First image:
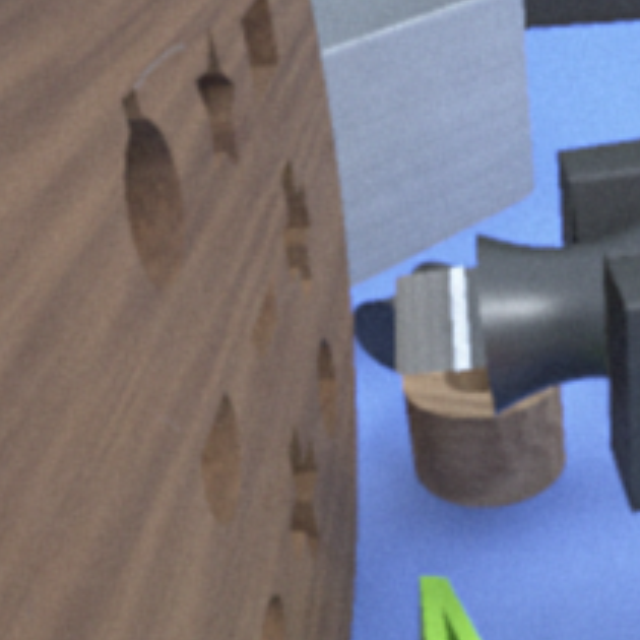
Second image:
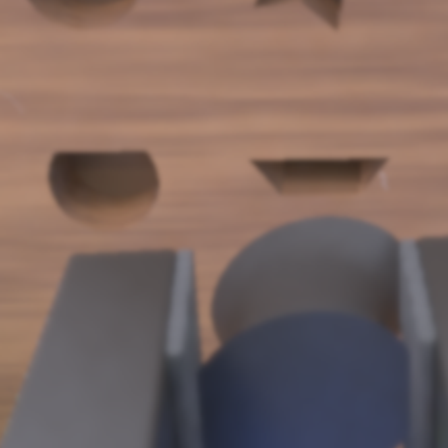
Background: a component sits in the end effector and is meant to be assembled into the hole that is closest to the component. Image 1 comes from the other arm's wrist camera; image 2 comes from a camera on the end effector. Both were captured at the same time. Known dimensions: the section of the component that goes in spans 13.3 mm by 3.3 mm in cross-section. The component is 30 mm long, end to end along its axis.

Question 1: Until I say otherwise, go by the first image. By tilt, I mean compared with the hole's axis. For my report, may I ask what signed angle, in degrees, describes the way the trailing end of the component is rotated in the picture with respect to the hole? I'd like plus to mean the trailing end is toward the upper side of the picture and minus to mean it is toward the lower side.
+2°
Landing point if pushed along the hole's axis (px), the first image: (272, 343)
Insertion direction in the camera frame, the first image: [-0.99, 0.08, 0.14]
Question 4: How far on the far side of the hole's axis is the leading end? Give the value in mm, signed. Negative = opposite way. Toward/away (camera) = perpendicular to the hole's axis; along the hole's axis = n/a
+1.7
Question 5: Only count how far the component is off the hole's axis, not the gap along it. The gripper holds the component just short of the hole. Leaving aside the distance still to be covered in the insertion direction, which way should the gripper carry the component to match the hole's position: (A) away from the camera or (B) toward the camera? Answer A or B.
B
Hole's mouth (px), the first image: (266, 322)
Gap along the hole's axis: 14.4 mm
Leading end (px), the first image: (398, 332)
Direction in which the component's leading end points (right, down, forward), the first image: [-0.98, 0.12, 0.17]
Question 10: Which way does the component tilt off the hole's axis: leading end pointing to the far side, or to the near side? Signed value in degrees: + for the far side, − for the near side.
+1
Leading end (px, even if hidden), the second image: (318, 258)
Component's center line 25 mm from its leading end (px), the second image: (305, 377)
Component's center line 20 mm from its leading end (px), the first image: (581, 311)
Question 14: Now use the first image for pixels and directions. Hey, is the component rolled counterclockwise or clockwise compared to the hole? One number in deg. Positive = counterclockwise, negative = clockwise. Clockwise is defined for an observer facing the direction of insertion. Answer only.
+26
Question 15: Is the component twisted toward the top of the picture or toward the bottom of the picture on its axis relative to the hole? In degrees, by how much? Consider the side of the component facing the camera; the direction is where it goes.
Down, 26°
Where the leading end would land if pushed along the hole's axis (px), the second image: (324, 200)
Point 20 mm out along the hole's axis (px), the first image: (446, 306)
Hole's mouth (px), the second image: (320, 177)
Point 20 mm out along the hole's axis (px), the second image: (311, 258)
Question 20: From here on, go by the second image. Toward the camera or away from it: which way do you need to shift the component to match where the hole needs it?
Toward
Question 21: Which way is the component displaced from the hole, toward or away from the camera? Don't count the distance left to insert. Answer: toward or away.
away
